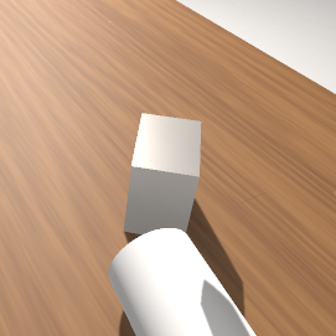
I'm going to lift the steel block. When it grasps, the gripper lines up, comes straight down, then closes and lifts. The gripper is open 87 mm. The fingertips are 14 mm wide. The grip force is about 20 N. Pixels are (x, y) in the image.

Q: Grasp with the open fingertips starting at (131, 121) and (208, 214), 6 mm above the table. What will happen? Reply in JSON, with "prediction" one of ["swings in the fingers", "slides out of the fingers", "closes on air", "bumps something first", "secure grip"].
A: {"prediction": "slides out of the fingers"}
